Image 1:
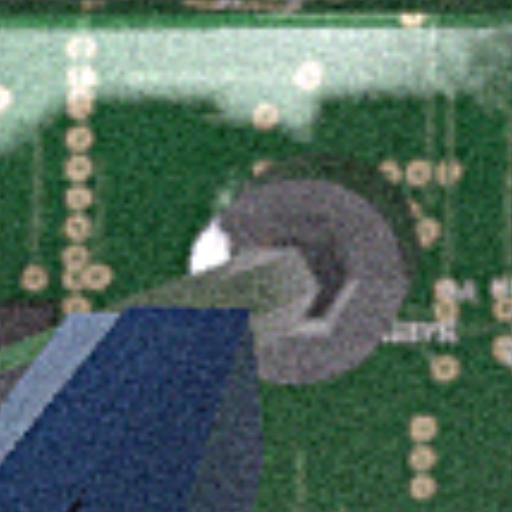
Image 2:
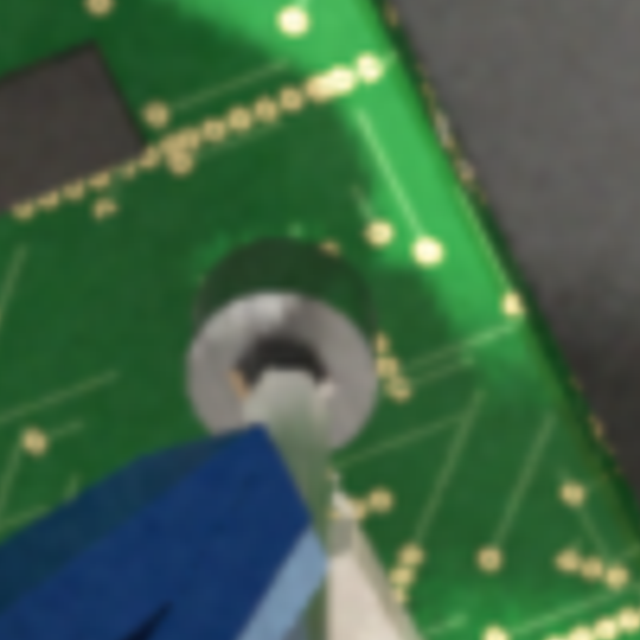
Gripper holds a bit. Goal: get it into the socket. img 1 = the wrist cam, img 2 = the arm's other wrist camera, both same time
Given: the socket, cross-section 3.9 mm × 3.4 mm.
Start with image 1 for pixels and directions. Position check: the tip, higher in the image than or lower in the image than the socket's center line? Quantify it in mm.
0.5 mm higher
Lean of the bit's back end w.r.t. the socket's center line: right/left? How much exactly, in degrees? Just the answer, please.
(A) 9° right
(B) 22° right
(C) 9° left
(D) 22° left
C
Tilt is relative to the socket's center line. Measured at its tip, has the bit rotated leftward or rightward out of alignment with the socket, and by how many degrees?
Rightward, 9°
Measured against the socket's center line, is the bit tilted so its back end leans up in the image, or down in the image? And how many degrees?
5° up
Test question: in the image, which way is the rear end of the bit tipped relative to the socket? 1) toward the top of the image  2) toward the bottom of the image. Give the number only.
1
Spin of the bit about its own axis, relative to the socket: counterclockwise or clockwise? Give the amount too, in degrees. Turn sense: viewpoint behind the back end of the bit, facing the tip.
0°
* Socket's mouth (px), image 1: (297,281)
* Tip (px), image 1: (274,288)
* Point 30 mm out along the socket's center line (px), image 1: (147,505)
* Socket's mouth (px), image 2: (282,378)
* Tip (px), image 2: (286,405)
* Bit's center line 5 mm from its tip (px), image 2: (285,445)
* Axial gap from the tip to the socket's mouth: 3.2 mm
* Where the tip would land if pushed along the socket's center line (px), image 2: (288,367)
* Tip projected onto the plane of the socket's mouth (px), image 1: (288,269)
